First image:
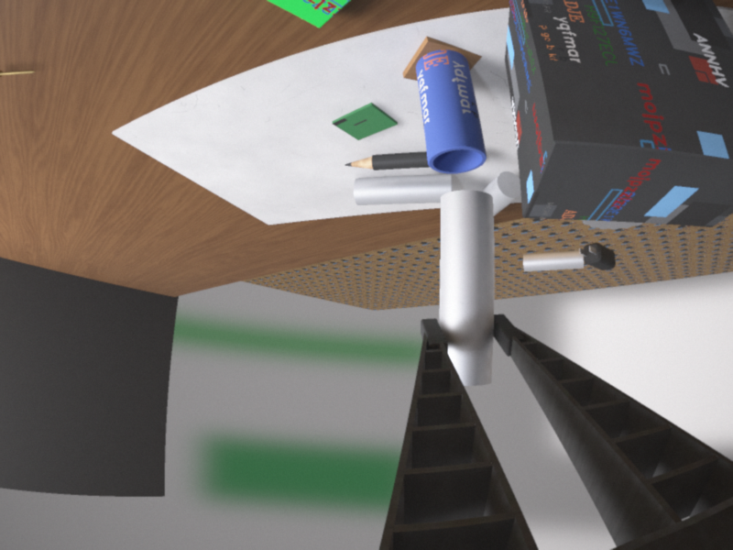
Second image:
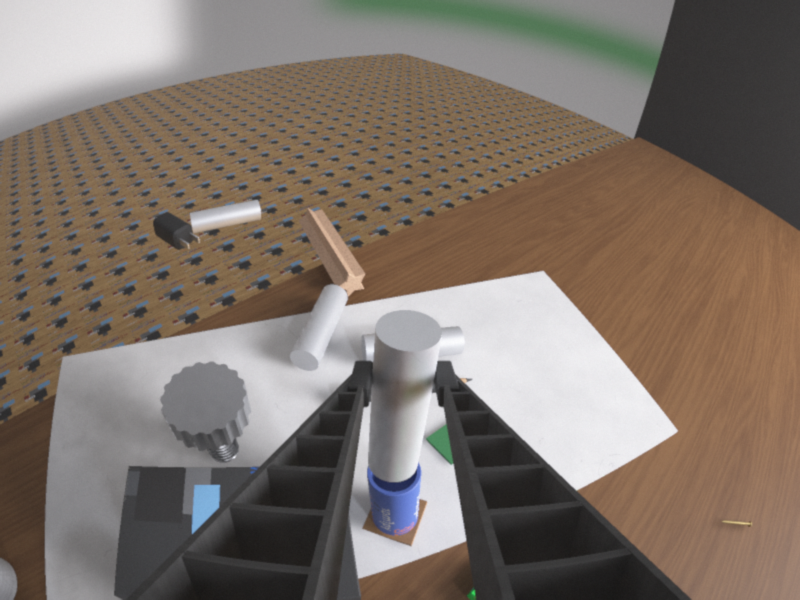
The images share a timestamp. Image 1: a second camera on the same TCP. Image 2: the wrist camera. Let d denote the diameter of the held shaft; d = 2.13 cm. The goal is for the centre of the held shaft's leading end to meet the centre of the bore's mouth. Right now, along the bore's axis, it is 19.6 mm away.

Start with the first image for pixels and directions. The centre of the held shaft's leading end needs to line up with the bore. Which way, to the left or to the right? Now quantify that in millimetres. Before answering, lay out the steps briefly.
Leading end at (466, 198), bore at (457, 161)
Gap along the axis ≈ 19.6 mm
Pushed straight in, it lands at (460, 155)
Its miss has a component of 4.1 px to the right
Scale that way ≈ 2.33 px/mm
Offset = 4.1 / 2.33 = 1.8 mm
So: 1.8 mm left
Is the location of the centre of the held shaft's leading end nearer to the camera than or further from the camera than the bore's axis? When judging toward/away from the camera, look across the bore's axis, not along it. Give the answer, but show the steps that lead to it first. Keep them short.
The first image: leading end at (466, 198), bore at (457, 161)
The second image: leading end at (392, 461), bore at (394, 471)
Let g be the gap along the axis, d the offset away from the first image's camera, and s the offset to the right in the first image
s ≈ 1.7 mm
In the first image it looks 15.2 mm out along the axis: 0.9 g + 0.44 d = 15.2
In the second image it looks 4.4 mm out along the axis: 0.48 g + 0.86 d - 0.2 s = 4.4
Solving: g = 19.5 mm, d = -5.4 mm
So: Nearer
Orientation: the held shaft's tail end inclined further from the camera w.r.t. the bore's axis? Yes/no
Yes
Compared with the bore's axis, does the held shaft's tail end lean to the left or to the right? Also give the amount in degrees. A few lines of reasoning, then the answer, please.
Leading end at (466, 198)
50 mm back along its center line: (466, 324)
If it were straight, that would be at (479, 323)
The difference has a component of 13.1 px to the left
At about 2.6 px/mm, that's 13.1 / 2.6 = 5.0 mm
Its tail end leans asin(5.0 / 50) = 6° that way, so its leading end points to the right
So: 6° left
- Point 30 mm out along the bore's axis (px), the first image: (466, 227)
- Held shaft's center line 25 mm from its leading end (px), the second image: (397, 425)
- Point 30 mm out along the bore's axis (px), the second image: (393, 437)
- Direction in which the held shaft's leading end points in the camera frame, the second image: [-0.08, 0.82, 0.56]
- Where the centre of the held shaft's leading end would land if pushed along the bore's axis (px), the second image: (393, 482)
